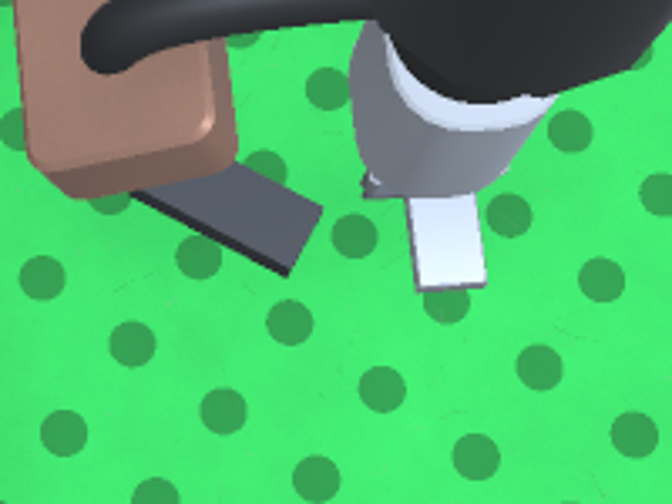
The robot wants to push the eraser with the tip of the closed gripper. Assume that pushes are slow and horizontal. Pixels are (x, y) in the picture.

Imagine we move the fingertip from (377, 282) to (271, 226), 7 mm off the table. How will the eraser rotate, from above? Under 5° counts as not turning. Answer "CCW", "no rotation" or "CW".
no rotation
